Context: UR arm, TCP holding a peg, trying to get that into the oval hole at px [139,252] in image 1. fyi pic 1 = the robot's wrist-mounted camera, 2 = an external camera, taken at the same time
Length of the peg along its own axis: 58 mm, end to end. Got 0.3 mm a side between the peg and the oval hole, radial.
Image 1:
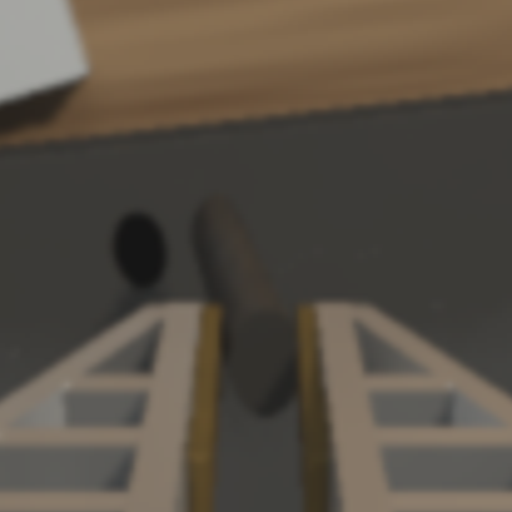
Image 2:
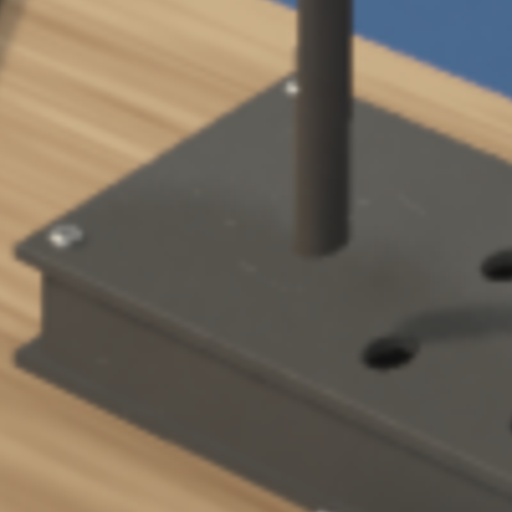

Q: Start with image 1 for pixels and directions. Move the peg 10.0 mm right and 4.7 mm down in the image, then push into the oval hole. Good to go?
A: No. That move goes the wrong way. Tilt the peg's rear end 4.0 degrees left and 2.3 degrees up in the image, pivoting on its leading end. Roll it 5.7 degrees counterclockwise, as seen from its rear end. Move the peg 10.0 mm left and 4.7 mm down in the image. Then push it straight in.
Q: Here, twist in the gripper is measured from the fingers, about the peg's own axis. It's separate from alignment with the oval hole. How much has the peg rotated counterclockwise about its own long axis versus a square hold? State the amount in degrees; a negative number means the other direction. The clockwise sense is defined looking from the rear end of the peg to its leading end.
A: 0.4
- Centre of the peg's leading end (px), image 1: [217, 234]
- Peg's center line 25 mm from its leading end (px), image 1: [234, 279]
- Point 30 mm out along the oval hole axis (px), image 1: [127, 296]
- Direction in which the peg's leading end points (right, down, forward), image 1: [-0.09, -0.27, 0.96]
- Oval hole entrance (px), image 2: [391, 351]
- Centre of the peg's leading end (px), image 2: [321, 244]
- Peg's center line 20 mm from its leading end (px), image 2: [323, 117]
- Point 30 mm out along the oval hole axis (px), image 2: [401, 171]
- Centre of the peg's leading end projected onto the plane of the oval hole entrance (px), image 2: [317, 335]
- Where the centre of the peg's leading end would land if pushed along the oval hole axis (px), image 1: [217, 215]
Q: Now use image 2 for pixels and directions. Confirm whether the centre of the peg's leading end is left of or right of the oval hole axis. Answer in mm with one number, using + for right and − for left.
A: -10.6
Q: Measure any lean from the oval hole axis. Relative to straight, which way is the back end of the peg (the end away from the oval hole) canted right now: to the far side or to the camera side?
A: Far side
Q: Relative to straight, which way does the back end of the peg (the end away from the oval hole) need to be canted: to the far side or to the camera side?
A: Camera side
